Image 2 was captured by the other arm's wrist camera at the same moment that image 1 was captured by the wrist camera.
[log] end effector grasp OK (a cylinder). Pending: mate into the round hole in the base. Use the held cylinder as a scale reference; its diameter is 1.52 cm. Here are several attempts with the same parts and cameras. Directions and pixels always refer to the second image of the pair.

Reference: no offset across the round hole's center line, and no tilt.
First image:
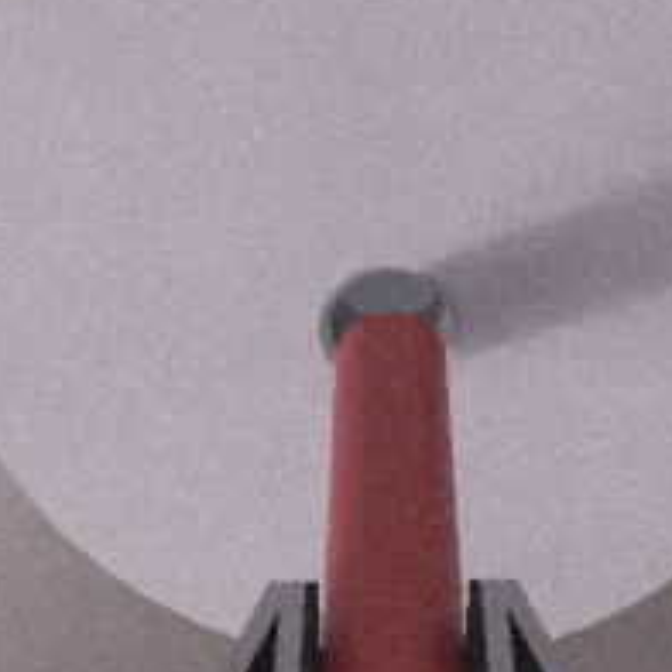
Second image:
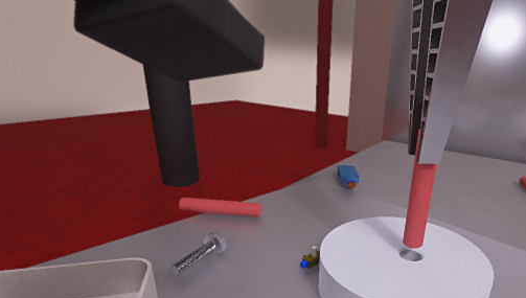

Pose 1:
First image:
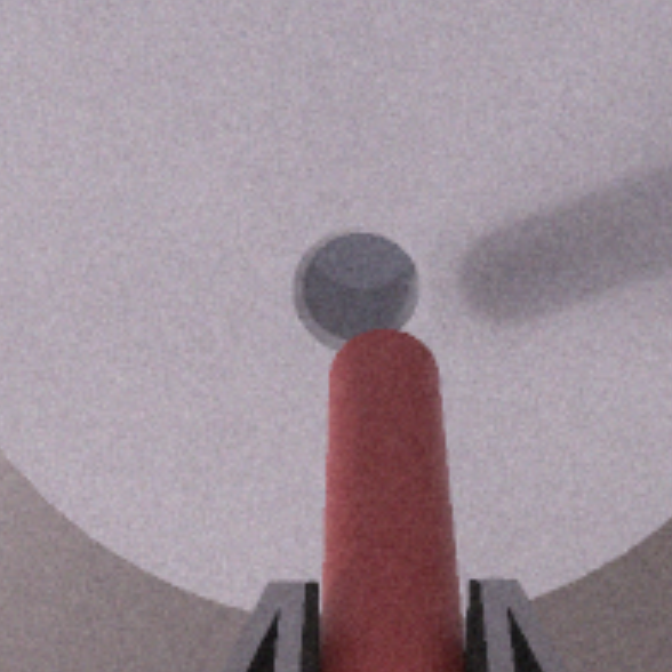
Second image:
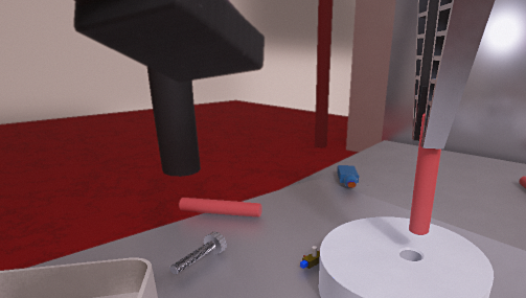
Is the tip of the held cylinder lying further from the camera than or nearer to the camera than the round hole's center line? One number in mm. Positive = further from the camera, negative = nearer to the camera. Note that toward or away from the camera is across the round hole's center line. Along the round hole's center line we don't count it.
4.5

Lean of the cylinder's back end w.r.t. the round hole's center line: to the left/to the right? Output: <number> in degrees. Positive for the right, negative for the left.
-1

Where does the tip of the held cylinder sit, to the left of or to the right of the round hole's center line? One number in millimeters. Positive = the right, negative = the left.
2.9
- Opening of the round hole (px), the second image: [410, 254]

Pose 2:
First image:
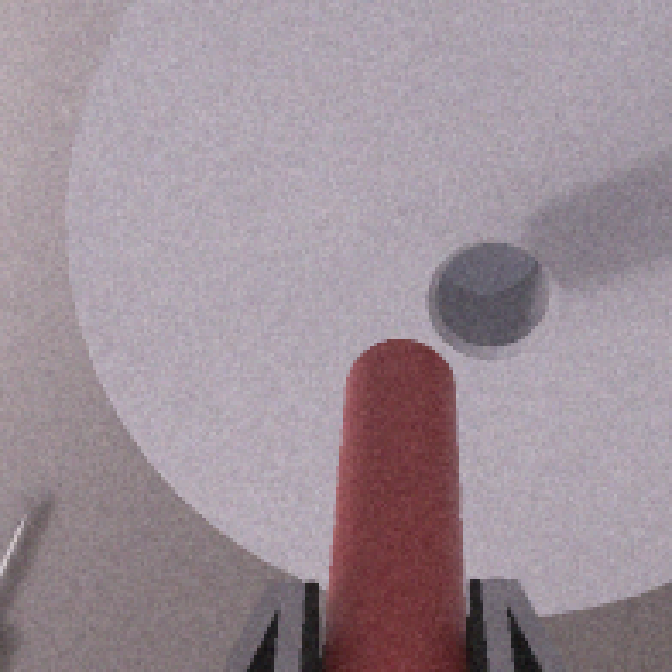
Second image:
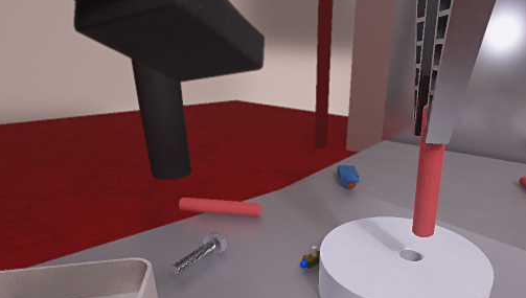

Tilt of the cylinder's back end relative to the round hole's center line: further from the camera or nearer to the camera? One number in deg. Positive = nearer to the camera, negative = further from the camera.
2

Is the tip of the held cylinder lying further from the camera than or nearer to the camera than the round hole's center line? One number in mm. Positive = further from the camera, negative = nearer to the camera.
-13.0

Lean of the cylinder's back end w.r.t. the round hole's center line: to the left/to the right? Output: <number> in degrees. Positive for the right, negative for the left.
-3

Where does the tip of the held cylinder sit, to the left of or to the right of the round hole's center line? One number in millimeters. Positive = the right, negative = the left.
5.9
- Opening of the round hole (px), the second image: [410, 254]
